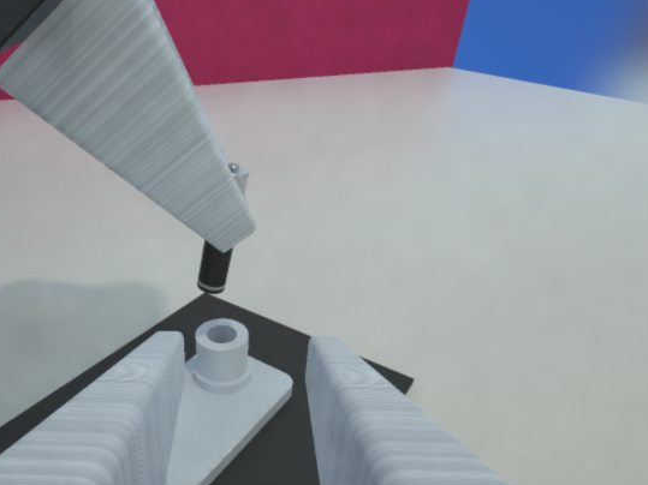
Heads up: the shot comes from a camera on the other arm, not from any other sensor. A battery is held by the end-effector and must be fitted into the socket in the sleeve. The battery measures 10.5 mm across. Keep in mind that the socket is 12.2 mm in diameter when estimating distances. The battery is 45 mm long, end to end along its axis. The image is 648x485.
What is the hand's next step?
Tilt the battery's rear end 11.5 deg to the left, pivoting on its lower end. Shift the battery 3.8 mm to the right and 2.7 mm nearer to the camera. Then push it straight in.

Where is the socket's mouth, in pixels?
[221, 334]

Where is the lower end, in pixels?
[210, 287]

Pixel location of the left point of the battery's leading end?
[197, 285]

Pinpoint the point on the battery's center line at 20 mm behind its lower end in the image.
[220, 238]

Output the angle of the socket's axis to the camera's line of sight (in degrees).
53.2 deg

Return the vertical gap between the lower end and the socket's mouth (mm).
20.1 mm

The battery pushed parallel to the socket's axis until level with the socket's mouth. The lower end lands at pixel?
[212, 330]

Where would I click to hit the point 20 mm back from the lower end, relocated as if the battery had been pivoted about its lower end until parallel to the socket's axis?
[208, 237]
